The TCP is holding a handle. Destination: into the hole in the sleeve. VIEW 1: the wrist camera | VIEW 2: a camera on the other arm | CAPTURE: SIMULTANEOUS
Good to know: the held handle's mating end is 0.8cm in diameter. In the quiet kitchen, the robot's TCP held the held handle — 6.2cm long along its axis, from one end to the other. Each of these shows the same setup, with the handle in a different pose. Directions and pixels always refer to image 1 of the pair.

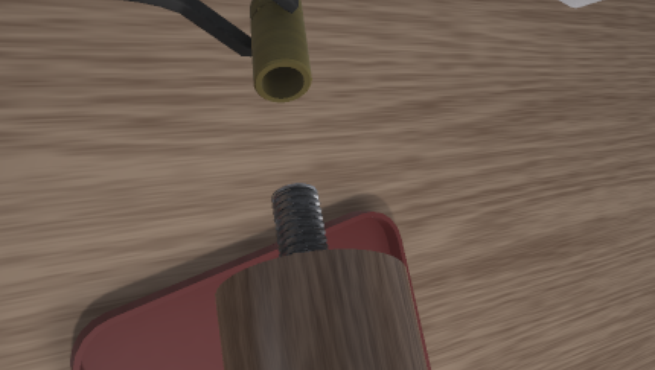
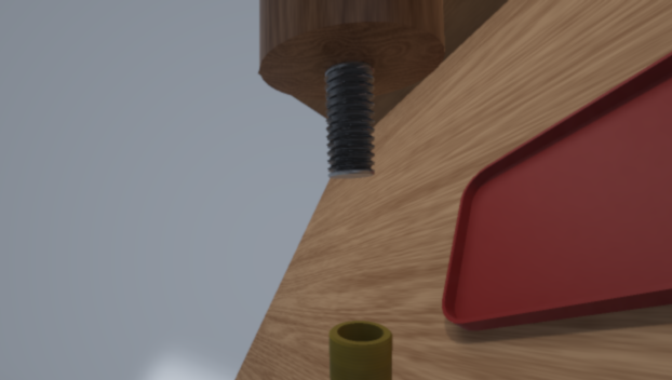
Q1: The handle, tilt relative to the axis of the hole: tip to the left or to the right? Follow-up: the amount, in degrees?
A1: left, 3°
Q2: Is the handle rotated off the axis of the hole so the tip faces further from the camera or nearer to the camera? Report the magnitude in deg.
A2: nearer, 3°
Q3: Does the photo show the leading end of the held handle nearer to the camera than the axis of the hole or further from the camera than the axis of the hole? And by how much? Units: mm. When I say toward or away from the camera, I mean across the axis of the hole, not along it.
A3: nearer, 2.1 mm
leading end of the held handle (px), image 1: [294, 194]
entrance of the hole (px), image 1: [282, 83]
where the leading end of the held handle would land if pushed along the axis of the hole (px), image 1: [283, 75]

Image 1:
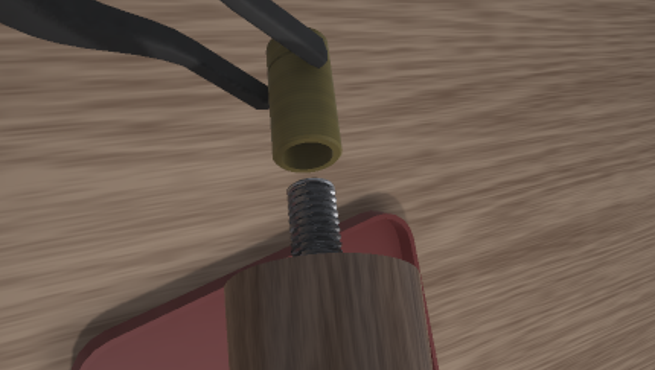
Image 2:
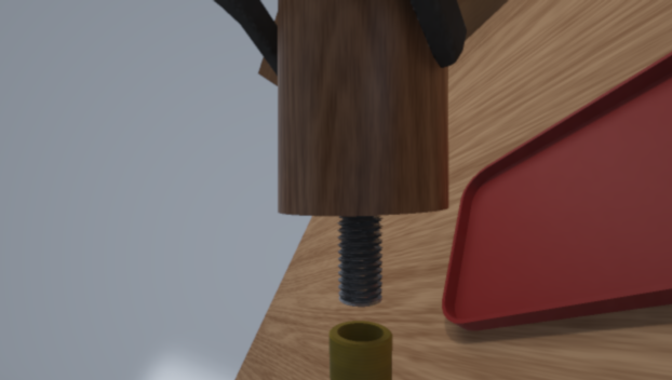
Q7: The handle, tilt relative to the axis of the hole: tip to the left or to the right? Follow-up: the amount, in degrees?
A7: 0°
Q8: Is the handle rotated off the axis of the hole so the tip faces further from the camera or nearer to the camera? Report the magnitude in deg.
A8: 0°
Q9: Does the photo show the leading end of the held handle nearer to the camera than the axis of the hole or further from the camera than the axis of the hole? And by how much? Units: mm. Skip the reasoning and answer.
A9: 0.0 mm
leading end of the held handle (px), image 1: [310, 188]
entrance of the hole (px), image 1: [307, 156]
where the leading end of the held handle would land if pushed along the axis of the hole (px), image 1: [307, 156]

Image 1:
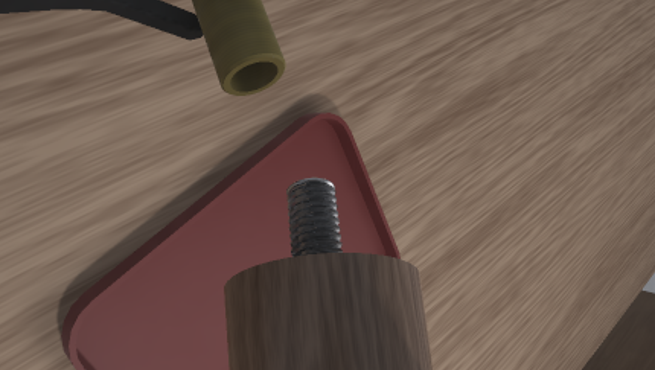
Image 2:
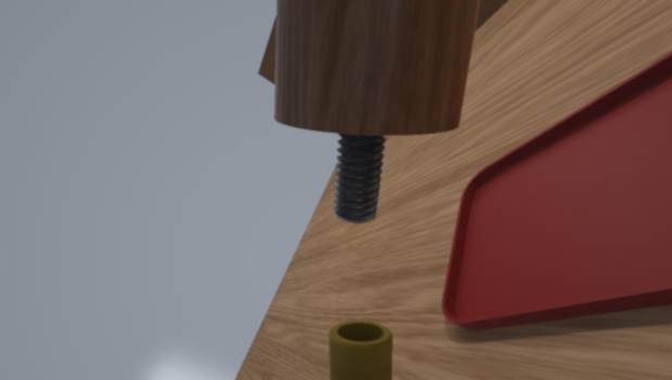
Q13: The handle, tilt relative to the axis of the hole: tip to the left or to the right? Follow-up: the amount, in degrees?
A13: right, 13°
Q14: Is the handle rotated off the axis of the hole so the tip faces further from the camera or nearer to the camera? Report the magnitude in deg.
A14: further, 13°
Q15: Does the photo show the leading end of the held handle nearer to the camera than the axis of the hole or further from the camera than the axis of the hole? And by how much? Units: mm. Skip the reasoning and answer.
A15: further, 2.3 mm
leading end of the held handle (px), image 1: [310, 188]
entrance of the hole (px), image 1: [254, 77]
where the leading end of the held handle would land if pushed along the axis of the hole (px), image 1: [269, 78]

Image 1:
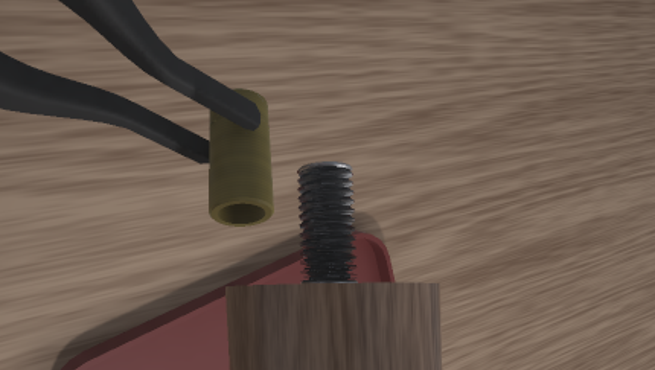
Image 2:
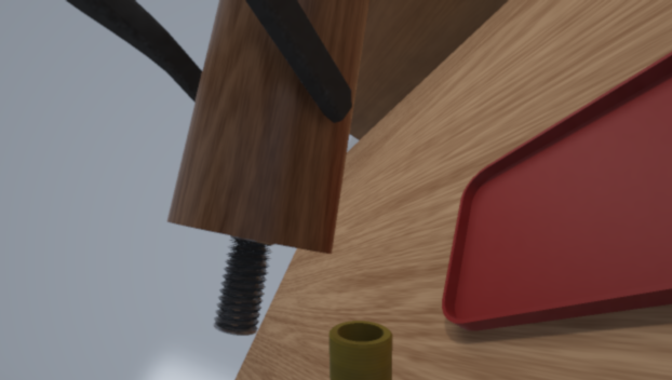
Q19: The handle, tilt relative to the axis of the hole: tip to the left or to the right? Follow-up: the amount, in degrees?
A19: right, 2°
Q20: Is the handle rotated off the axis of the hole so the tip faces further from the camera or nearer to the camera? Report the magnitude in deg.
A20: nearer, 16°
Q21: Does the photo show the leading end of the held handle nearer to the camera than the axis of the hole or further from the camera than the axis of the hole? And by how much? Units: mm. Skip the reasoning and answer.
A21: nearer, 18.2 mm
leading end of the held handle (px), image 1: [324, 168]
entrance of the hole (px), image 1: [241, 214]
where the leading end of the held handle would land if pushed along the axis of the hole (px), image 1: [323, 154]

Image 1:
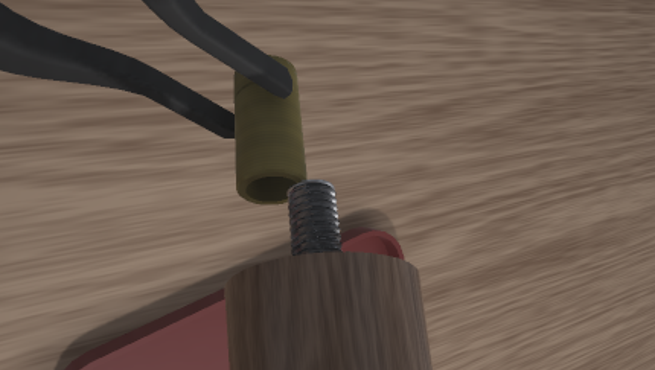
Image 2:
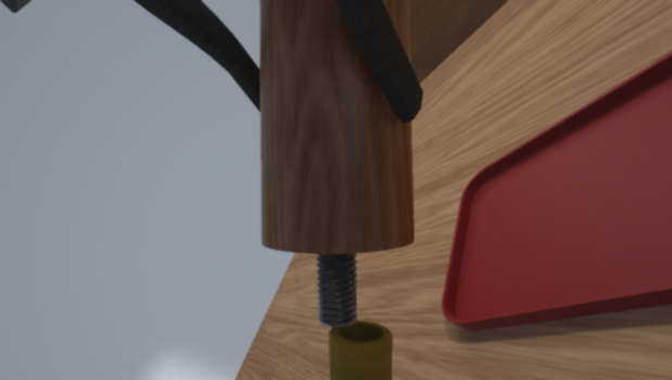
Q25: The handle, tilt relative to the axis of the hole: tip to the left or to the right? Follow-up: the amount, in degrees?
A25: 0°
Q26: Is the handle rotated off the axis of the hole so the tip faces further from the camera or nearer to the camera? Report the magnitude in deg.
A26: 0°
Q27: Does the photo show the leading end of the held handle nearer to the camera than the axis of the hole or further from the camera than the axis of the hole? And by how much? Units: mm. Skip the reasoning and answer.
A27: further, 0.9 mm
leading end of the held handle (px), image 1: [310, 190]
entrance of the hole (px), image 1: [272, 189]
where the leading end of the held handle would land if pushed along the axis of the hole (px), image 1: [310, 189]
